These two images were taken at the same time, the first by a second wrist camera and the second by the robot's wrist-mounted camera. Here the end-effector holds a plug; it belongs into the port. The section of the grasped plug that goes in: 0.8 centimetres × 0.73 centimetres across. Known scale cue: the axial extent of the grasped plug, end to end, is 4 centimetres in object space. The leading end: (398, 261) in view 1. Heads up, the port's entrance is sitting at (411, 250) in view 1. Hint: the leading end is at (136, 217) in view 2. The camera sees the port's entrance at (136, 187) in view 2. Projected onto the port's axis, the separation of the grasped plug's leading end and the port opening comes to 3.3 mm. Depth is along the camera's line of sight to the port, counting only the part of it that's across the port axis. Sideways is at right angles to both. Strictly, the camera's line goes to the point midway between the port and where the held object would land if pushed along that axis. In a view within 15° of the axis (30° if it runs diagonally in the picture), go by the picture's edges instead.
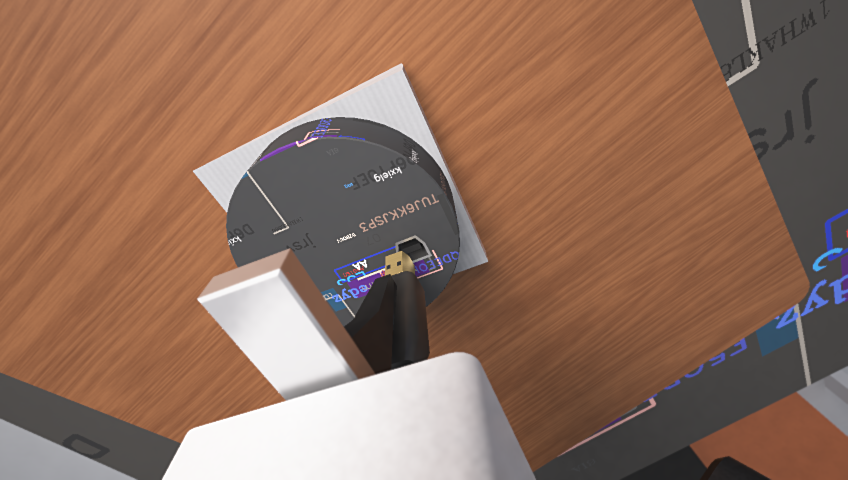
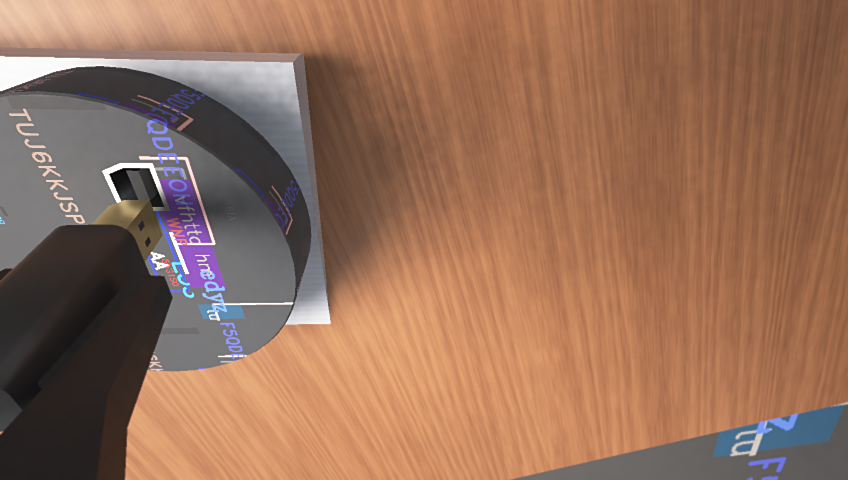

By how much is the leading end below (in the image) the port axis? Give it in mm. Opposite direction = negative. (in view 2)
4
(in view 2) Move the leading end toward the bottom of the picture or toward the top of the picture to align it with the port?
up
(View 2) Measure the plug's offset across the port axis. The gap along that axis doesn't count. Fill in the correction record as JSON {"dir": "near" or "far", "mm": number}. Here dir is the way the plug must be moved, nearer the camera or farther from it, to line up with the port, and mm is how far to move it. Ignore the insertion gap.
{"dir": "near", "mm": 3}
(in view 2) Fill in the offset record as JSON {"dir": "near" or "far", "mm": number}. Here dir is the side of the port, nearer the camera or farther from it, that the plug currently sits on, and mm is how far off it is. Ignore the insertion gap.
{"dir": "far", "mm": 3}
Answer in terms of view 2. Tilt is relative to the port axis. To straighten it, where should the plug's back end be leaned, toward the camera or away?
It should be leaned away from the camera.
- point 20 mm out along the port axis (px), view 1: (411, 291)
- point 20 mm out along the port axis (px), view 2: (67, 251)
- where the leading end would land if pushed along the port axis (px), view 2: (144, 208)
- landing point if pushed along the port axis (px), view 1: (398, 255)
